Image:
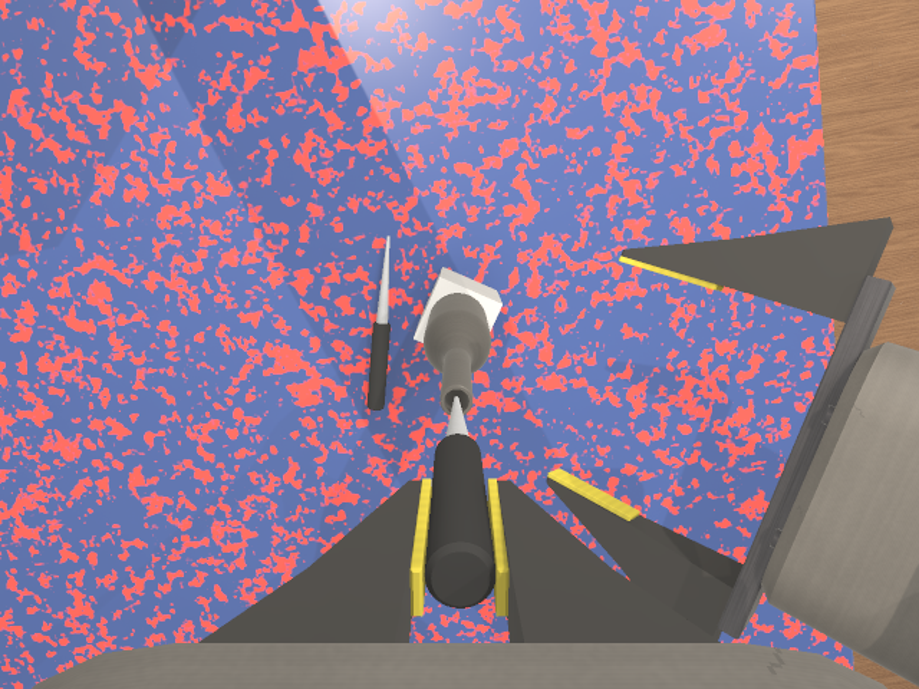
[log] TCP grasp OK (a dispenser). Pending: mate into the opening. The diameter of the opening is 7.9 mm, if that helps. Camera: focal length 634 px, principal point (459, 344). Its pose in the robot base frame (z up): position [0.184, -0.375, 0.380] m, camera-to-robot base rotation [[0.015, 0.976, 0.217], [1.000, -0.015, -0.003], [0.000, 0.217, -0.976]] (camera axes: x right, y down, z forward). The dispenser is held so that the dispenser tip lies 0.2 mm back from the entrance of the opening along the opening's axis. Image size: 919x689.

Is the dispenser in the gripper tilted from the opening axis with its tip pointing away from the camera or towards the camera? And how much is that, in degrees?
3° away
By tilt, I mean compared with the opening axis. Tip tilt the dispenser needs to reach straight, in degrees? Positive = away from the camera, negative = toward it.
-3°
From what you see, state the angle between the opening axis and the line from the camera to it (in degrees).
18
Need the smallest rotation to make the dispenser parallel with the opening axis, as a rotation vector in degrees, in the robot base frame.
[1, 3, 0]
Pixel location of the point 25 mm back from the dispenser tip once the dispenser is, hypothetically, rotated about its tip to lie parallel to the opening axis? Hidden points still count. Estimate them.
(456, 426)
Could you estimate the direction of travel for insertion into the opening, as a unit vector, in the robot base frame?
[0.00, 0.00, -1.00]
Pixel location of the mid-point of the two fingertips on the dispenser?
(459, 496)
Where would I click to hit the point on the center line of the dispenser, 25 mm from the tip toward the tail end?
(457, 421)
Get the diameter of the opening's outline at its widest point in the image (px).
25
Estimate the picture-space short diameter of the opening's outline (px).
24
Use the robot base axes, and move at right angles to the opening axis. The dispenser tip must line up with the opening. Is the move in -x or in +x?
+x
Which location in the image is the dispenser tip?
(456, 398)
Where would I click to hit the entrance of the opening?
(456, 401)
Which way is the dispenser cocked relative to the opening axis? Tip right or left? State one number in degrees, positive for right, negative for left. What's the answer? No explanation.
-1
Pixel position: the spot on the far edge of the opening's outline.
(456, 413)
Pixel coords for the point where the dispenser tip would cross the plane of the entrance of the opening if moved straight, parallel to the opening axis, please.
(456, 398)
